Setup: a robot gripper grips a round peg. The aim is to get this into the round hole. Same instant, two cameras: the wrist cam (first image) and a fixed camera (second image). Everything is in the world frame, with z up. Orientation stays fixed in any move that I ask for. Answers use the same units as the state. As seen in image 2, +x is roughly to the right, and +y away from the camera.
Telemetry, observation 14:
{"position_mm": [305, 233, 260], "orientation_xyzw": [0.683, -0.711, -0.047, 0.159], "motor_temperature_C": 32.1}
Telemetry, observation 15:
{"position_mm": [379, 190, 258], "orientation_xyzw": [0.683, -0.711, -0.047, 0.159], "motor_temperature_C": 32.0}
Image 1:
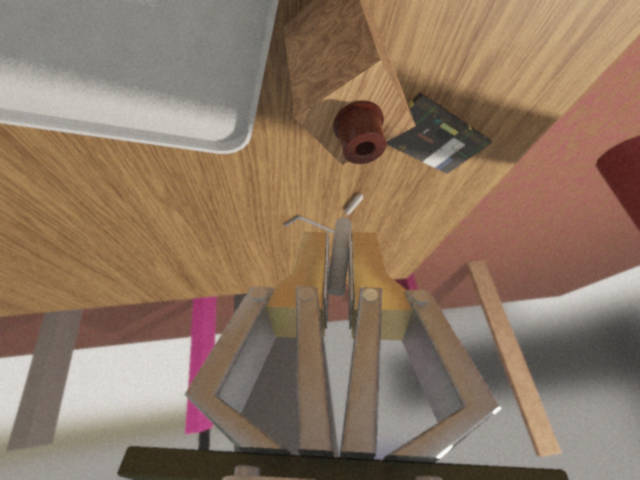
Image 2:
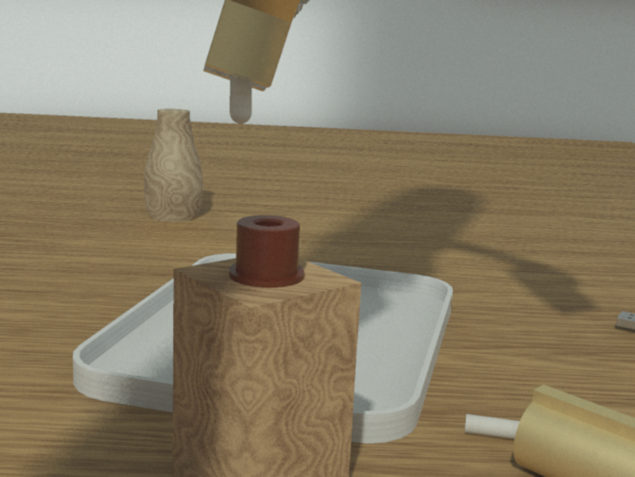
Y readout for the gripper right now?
190
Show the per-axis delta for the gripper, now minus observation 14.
[74, -43, -2]
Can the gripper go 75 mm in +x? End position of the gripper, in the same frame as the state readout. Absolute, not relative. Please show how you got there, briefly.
Now at [379, 190, 258]
Move by [75, 0, 0]
x: 379 + 75 = 454
y: 190 + 0 = 190
z: 258 + 0 = 258
Answer: [454, 190, 258]
